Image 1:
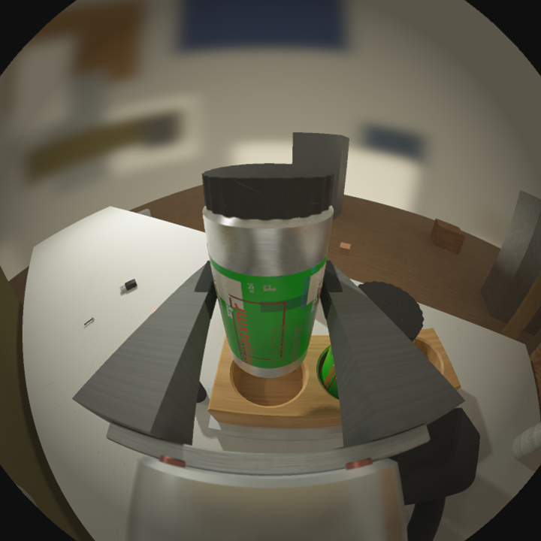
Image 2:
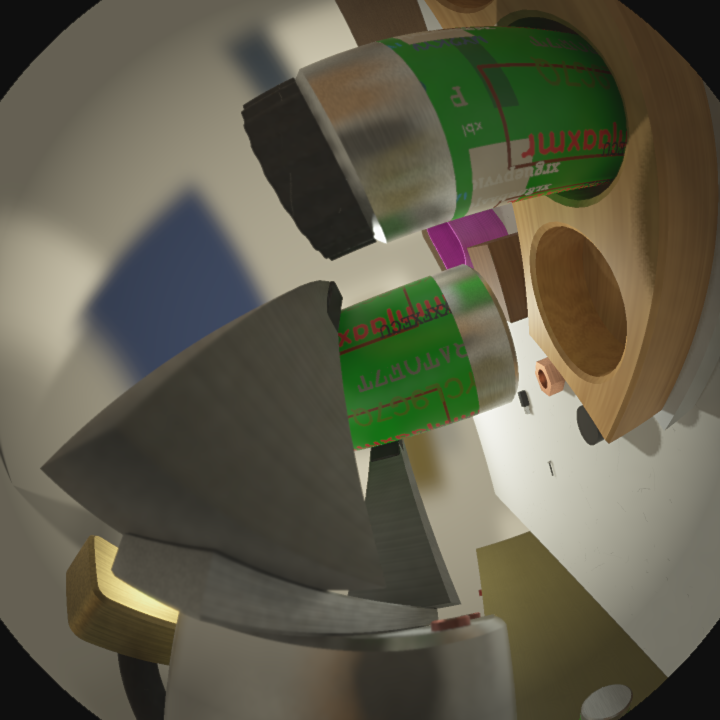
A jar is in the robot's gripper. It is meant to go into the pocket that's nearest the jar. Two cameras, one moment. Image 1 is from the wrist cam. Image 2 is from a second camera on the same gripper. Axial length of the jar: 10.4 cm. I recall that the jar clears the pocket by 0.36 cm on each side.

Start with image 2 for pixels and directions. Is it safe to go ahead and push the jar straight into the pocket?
Yes. It's lined up and straight, so slide it straight in.
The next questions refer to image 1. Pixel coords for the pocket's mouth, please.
x=269, y=371
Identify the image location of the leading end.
x=268, y=344
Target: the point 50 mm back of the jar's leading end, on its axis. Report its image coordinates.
x=268, y=285
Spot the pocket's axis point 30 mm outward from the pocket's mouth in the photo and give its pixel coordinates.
x=268, y=351
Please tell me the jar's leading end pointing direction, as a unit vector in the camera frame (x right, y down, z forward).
[0.00, 0.82, 0.57]
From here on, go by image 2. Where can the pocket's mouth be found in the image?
x=570, y=304
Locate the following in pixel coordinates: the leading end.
x=489, y=332
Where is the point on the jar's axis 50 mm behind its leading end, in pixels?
x=358, y=378
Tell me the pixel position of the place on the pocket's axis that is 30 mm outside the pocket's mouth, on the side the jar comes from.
x=504, y=329
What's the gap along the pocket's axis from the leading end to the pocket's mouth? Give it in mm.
35 mm
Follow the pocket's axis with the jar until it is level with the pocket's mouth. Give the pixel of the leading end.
x=568, y=302
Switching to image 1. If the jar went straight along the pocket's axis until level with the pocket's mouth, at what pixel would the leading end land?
x=269, y=369
